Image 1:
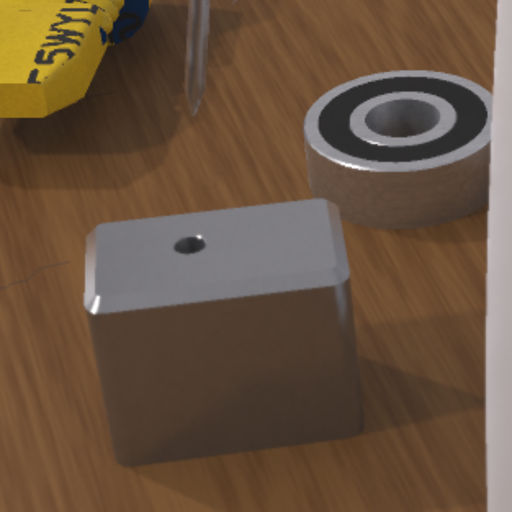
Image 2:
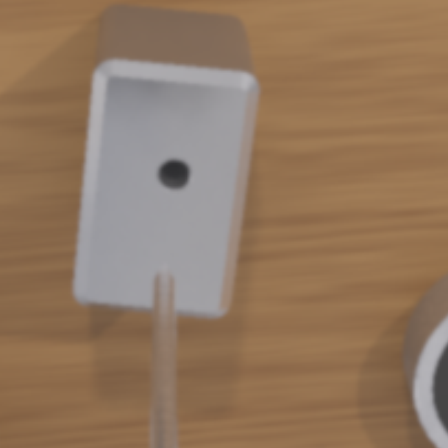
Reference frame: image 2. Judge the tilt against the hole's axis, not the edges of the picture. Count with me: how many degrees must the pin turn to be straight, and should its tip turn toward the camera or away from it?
10 degrees, away from the camera.

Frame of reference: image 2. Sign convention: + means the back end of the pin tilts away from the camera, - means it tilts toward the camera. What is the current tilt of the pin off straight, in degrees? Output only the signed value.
+10

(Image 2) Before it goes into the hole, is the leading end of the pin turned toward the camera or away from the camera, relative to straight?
toward

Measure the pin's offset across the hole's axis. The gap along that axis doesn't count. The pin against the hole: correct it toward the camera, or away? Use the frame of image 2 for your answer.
toward the camera

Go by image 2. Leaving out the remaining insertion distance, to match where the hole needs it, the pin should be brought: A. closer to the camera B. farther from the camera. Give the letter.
A

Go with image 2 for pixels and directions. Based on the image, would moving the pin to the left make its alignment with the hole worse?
Yes

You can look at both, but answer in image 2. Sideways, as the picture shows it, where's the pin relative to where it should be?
Too far left
